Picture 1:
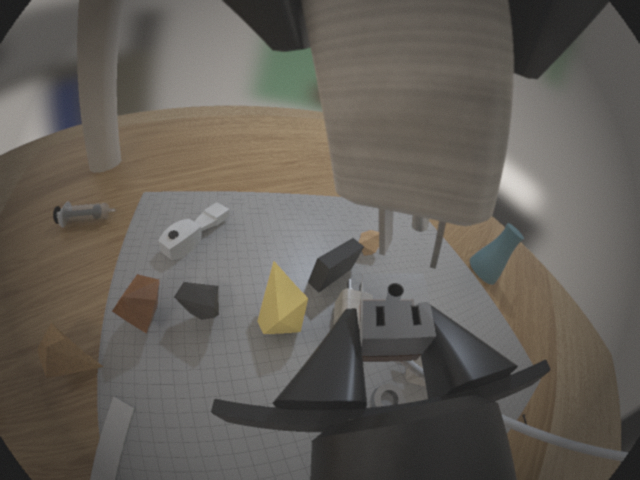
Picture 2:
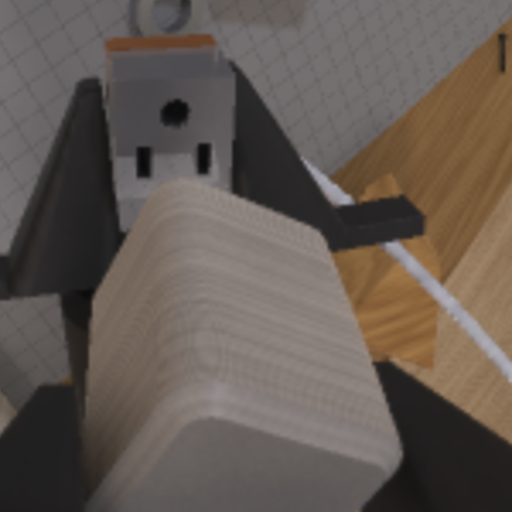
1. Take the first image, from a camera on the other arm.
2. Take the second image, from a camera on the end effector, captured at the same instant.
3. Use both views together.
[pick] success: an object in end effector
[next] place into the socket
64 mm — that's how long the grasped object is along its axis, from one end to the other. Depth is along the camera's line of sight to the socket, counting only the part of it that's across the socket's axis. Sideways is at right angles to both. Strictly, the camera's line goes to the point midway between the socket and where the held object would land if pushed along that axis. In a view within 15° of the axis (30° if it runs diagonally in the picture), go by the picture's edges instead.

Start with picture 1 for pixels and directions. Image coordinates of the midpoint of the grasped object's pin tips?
(414, 240)

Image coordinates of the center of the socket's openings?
(397, 303)

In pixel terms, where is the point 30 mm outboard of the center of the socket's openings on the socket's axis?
(414, 241)

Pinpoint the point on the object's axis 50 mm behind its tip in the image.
(413, 21)

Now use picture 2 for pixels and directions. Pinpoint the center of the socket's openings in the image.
(174, 139)

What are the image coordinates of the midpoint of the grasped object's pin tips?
(199, 219)

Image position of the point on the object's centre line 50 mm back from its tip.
(229, 425)

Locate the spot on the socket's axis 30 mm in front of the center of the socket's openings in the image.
(199, 216)

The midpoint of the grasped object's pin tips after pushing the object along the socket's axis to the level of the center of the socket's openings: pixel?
(174, 140)

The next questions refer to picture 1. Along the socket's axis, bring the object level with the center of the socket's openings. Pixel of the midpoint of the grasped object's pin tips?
(396, 303)

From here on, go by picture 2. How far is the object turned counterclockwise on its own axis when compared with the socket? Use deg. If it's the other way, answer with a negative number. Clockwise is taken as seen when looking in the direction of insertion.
-25

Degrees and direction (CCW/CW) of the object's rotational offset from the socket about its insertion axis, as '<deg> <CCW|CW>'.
25 CW

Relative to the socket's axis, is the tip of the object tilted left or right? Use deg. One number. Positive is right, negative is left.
+4

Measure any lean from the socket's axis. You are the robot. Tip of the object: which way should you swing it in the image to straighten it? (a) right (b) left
b

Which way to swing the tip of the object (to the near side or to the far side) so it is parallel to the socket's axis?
Near side

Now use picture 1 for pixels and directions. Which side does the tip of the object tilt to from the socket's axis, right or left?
Right

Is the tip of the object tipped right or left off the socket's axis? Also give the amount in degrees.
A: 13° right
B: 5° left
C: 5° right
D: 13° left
C
